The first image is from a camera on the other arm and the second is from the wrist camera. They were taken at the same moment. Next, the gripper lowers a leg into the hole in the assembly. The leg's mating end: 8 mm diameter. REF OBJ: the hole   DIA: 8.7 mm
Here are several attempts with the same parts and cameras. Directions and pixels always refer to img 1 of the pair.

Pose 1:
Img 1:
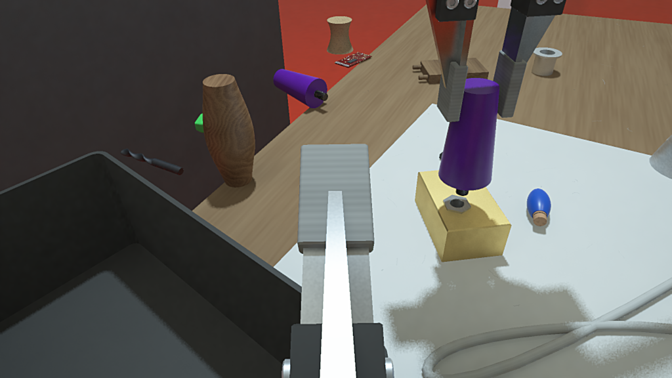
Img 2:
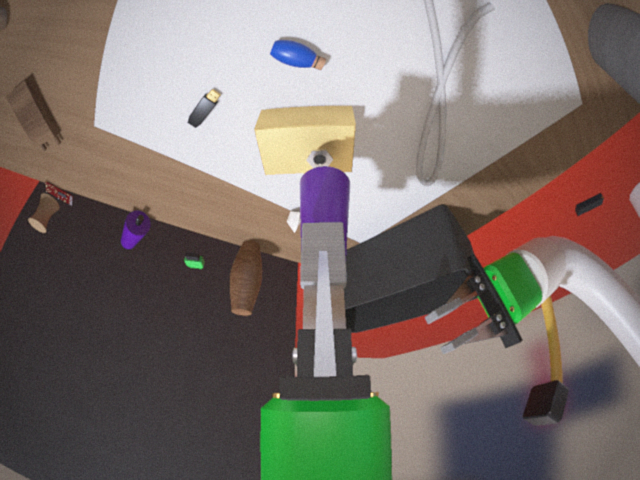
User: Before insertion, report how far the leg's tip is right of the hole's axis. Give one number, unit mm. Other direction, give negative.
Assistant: 1.7

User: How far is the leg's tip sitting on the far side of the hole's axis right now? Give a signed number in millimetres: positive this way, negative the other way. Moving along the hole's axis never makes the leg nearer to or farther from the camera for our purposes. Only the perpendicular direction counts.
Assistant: -3.1
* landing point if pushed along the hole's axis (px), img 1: (459, 206)
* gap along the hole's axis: 11.4 mm

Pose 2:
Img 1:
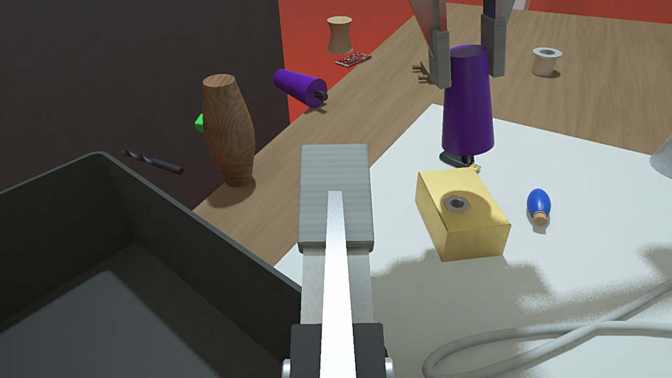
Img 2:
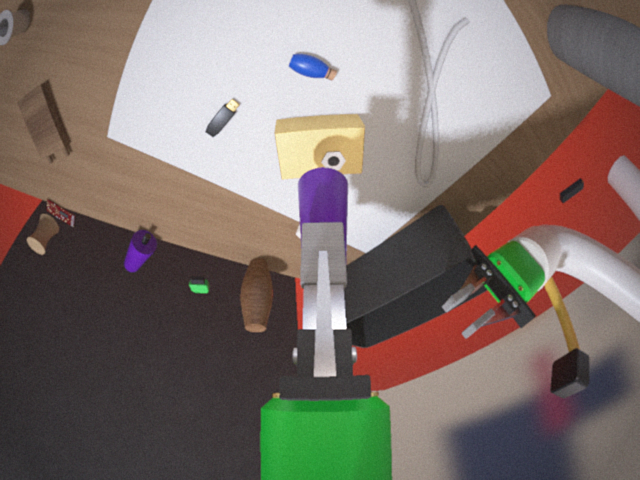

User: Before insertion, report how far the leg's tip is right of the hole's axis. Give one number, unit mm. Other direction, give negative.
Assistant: 1.6

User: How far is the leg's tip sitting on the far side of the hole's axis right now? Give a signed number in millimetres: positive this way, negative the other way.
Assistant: 12.3
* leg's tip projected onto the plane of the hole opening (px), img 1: (461, 192)
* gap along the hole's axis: 24.5 mm

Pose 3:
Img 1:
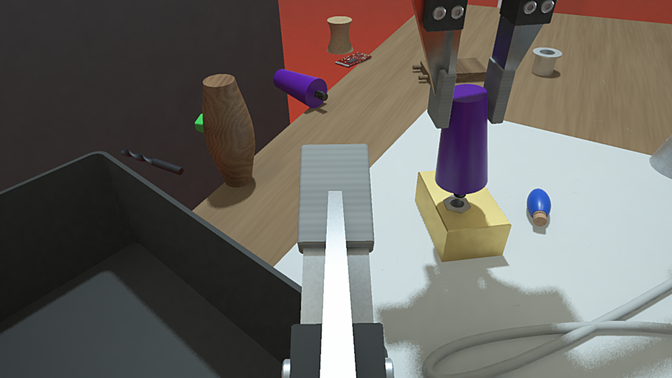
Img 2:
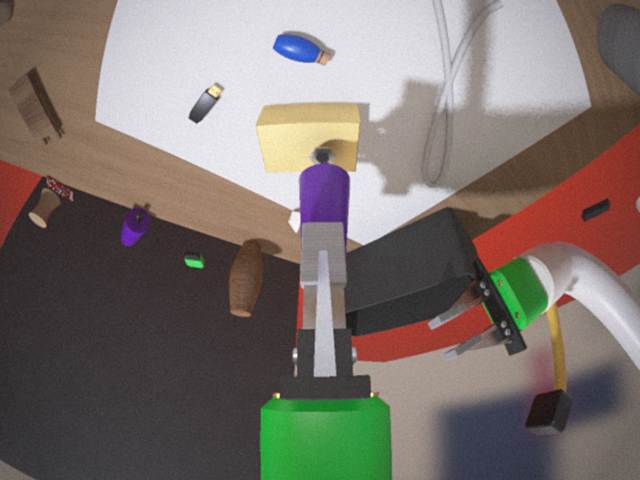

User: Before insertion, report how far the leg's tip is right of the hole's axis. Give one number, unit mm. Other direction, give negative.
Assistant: 0.7

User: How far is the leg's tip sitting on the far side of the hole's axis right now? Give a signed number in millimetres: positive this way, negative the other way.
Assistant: -1.4
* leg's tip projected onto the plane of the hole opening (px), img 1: (457, 204)
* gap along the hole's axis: 8.2 mm

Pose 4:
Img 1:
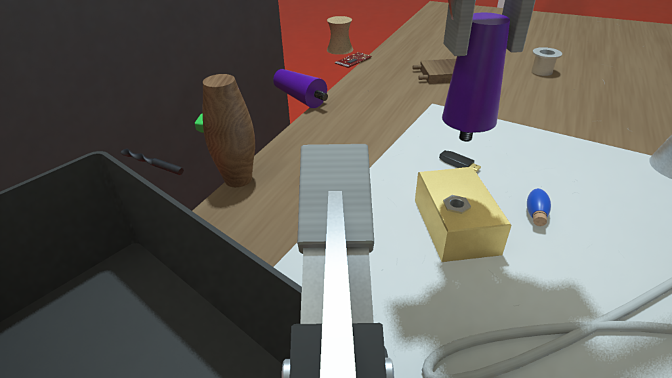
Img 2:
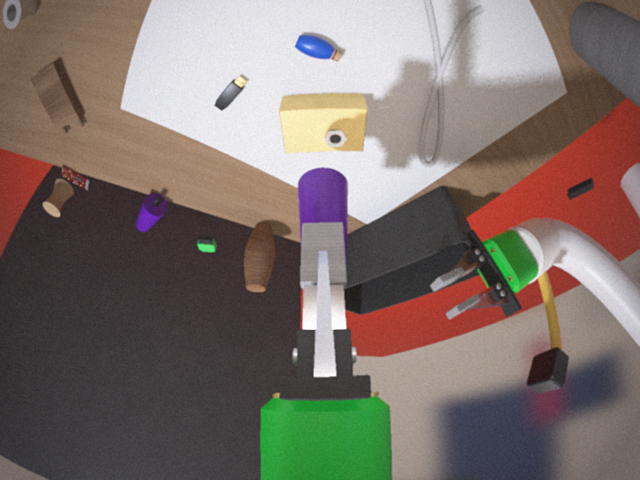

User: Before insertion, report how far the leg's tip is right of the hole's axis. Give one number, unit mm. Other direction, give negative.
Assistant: -2.3

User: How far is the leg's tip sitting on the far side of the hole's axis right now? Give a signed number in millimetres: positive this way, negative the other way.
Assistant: 10.1
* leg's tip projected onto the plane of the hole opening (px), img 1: (455, 193)
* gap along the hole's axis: 41.7 mm

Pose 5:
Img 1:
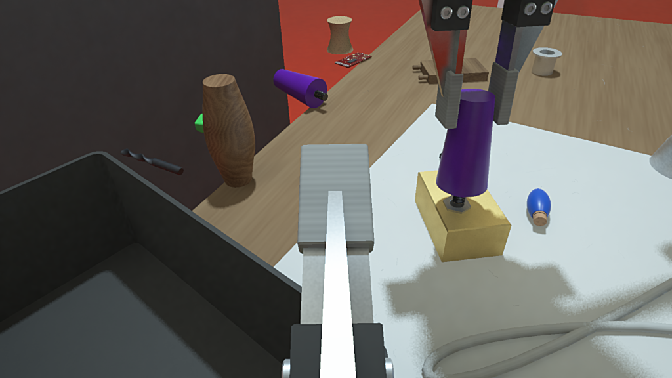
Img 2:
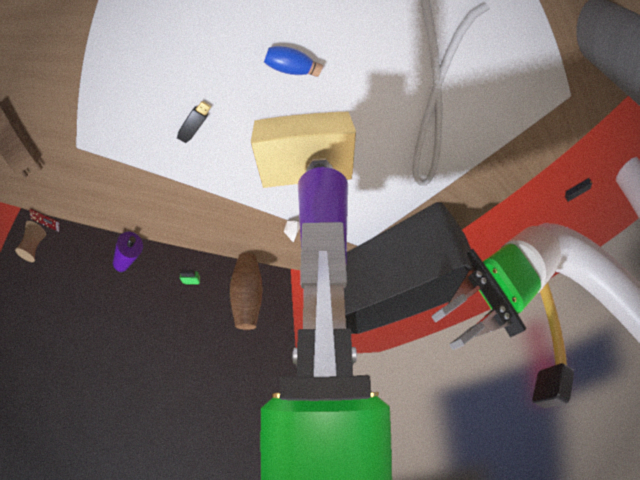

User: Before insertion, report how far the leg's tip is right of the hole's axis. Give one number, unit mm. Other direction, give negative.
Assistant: 0.7

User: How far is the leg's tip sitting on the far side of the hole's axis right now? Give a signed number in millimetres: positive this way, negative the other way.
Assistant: -1.5
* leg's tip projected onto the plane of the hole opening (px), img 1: (457, 204)
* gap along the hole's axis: 3.2 mm
